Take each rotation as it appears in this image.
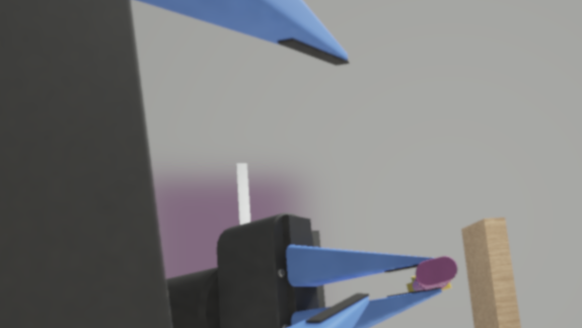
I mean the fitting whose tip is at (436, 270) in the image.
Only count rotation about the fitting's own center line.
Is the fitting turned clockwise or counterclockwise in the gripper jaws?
Counterclockwise
